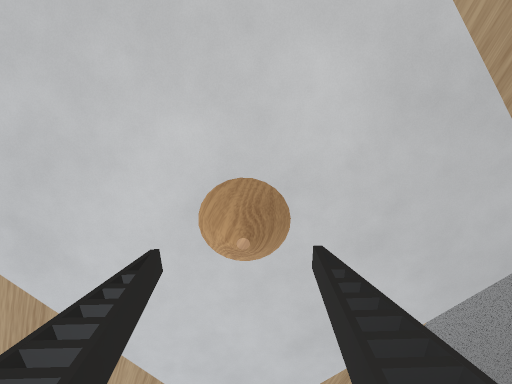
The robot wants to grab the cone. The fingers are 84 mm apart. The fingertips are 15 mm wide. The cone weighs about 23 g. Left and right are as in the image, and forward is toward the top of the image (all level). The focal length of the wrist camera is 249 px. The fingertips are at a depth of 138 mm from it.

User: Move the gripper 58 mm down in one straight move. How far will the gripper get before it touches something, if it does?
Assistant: About 45 mm

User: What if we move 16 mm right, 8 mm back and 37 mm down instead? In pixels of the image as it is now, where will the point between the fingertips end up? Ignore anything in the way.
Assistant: (263, 237)

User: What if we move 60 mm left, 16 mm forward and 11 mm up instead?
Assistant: (113, 245)

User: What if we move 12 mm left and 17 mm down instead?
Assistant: (218, 242)

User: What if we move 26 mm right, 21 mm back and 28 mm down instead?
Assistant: (278, 260)
